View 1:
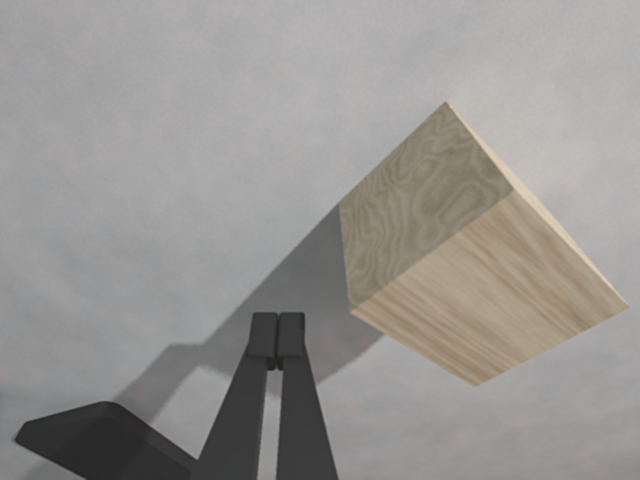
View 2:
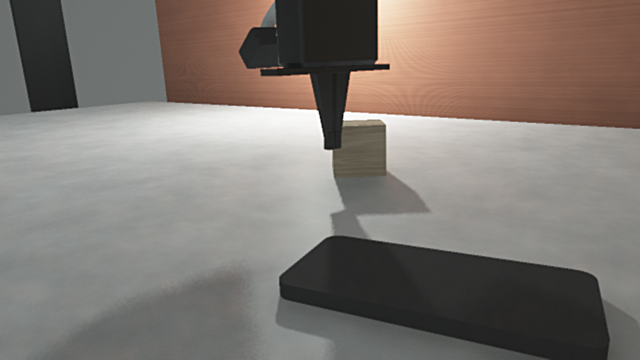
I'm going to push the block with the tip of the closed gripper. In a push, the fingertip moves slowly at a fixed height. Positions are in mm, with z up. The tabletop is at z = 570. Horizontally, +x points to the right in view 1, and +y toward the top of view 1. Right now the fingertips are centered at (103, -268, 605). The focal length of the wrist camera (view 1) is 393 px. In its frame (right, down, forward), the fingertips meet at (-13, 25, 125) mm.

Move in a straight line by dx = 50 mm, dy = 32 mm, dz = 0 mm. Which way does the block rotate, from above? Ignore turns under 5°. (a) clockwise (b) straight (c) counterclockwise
a

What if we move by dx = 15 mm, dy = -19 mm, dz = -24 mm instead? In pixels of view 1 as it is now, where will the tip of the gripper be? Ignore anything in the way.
(325, 304)

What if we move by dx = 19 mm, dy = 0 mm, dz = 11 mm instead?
(340, 347)

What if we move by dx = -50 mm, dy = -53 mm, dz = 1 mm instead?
(161, 411)

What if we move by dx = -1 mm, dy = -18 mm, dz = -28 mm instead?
(284, 295)

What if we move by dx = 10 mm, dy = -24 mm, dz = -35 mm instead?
(312, 293)

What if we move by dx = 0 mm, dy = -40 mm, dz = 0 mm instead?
(286, 388)

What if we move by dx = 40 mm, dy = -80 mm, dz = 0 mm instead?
(380, 436)
